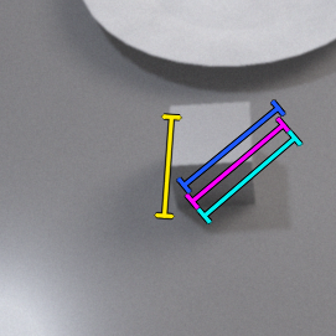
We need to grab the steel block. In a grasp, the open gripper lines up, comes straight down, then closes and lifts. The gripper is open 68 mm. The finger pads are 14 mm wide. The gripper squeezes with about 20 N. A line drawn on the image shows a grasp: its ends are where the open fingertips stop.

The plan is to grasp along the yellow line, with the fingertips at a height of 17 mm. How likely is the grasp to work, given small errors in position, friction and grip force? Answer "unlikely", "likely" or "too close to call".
likely
